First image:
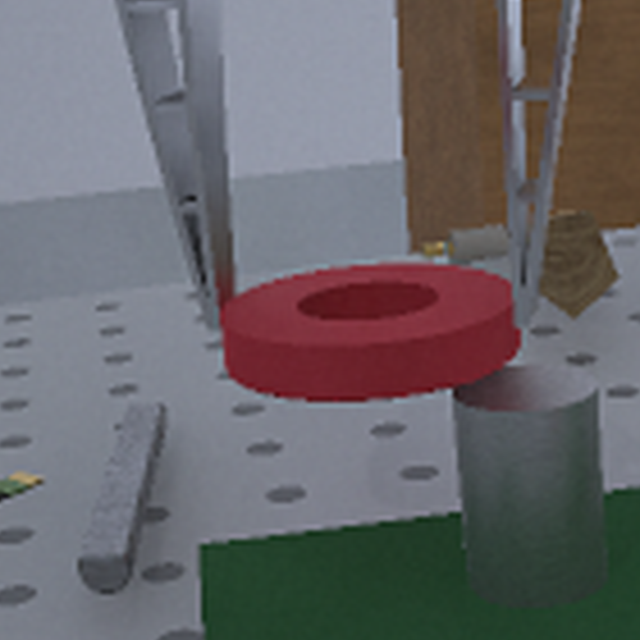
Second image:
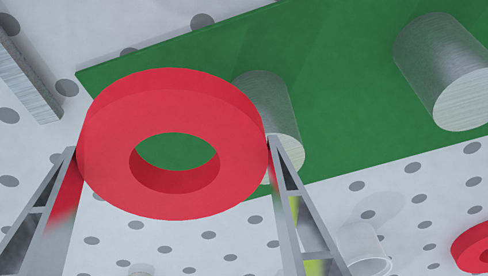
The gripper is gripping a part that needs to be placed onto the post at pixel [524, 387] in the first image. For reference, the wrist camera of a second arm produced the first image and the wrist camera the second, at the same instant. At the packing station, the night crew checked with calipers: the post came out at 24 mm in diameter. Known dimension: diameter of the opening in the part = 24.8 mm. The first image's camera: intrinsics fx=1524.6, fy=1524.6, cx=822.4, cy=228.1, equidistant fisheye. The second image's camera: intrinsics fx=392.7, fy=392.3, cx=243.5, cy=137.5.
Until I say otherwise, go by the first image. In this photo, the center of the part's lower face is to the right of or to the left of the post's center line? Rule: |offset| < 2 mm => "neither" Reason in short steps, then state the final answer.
Leading end at [372, 353], post at [524, 387]
Gap along the axis ≈ 2.3 mm
Pushed straight on, it lands at [373, 365]
Its miss has a component of 148.7 px left
Scale that way ≈ 5.93 px/mm
Offset = 148.7 / 5.93 = 25.1 mm
Answer: Left

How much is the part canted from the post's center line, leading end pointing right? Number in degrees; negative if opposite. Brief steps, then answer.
Leading end at [372, 353]
10 mm back along its center line: [367, 296]
If it were straight, that would be at [367, 296]
The difference has a component of 0.0 px left
At about 5.8 px/mm, that's 0.0 / 5.8 = 0.0 mm
Its rear end leans asin(0.0 / 10) = 0° that way
Answer: 0

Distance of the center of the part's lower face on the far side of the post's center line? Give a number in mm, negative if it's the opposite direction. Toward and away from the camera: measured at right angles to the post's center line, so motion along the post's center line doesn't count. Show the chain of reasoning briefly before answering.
The first image: leading end at [372, 353], post at [524, 387]
The second image: leading end at [176, 142], post at [268, 160]
Let g be the gap along the axis, d the offset away from the first image's camera, and s the offset to the right in the first image
s ≈ -25.1 mm
In the first image it looks 7.3 mm out along the axis: 0.95 g + 0.32 d + 0.02 s = 7.3
In the second image it looks -9.8 mm out along the axis: 0.73 g - 0.68 d - 0.01 s = -9.8
Solving: g = 2.4 mm, d = 17.3 mm
Answer: 17.3

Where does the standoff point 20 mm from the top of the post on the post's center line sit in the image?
[517, 267]

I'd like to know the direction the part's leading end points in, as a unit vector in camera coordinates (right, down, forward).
[0.00, 0.97, 0.23]

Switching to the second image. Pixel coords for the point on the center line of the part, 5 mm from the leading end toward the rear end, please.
[176, 154]

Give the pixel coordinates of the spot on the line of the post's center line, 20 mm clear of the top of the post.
[277, 210]

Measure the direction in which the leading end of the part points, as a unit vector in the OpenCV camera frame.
[-0.08, -0.68, 0.73]

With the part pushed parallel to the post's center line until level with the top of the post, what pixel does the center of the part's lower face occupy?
[177, 136]
